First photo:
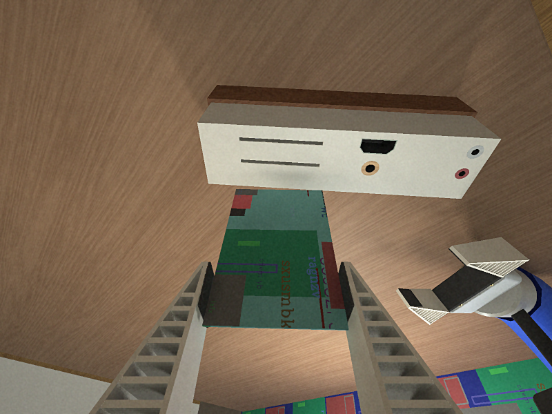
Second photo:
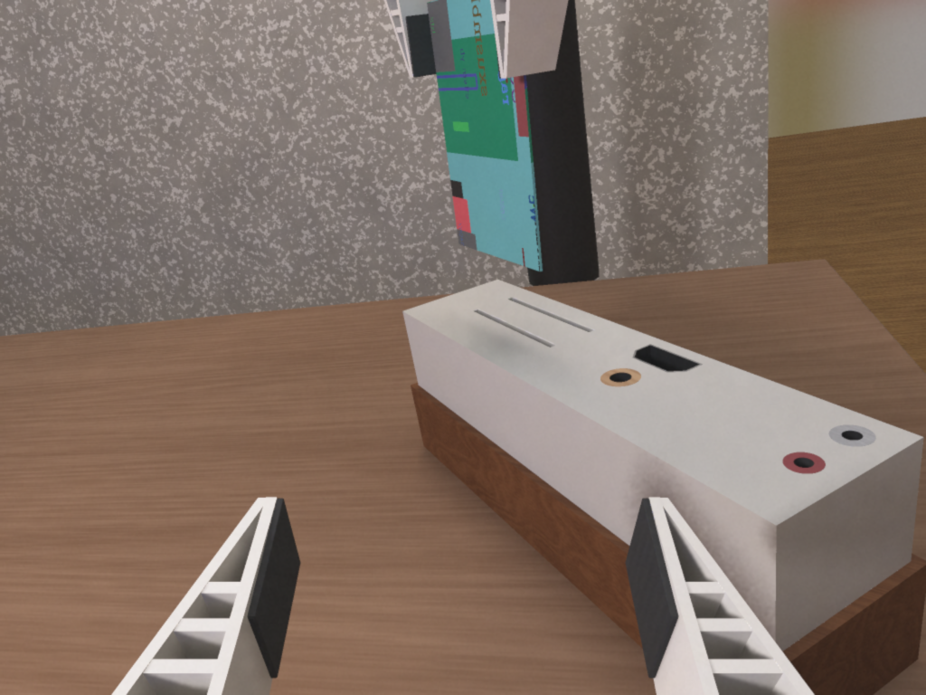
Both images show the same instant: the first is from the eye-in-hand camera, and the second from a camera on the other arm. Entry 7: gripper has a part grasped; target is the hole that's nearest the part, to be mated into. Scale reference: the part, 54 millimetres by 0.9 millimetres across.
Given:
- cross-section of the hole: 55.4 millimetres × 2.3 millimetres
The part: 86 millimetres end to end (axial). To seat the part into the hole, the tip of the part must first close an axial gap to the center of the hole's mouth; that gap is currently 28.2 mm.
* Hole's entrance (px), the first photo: (279, 163)
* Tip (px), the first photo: (279, 190)
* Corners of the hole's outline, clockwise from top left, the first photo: (240, 159), (319, 164), (318, 166), (240, 162)
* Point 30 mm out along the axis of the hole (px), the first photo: (277, 189)
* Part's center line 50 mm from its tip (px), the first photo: (277, 252)
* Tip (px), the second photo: (497, 256)
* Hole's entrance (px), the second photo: (510, 326)
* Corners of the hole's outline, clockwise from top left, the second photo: (473, 310), (478, 308), (555, 344), (550, 346)
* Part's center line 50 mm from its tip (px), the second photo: (481, 112)
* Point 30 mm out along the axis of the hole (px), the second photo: (499, 250)
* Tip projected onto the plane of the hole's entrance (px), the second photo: (508, 328)
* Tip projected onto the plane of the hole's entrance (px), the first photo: (281, 165)

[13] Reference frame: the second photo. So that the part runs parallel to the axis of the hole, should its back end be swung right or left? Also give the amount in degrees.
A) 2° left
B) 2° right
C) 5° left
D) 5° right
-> A

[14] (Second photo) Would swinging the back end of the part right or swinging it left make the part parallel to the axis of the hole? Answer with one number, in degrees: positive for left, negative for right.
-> 2

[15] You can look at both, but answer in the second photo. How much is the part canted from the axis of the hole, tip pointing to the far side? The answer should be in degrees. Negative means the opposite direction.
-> 1

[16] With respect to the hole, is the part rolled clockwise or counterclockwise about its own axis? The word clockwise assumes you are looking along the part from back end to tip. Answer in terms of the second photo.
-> Counterclockwise

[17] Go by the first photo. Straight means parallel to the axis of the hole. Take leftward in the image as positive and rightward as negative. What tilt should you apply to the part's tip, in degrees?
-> -2°

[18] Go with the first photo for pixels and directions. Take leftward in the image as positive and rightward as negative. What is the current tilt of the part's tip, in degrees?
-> 2°
